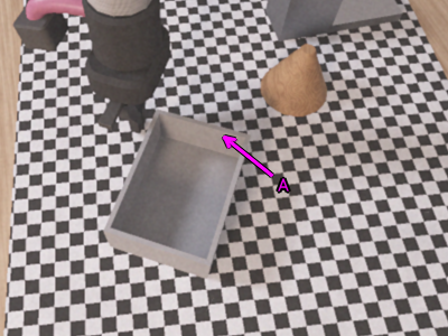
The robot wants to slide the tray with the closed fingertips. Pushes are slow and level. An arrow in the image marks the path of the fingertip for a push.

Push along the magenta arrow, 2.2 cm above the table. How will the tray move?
It slides, and turns counterclockwise by about 20° (seen from above).
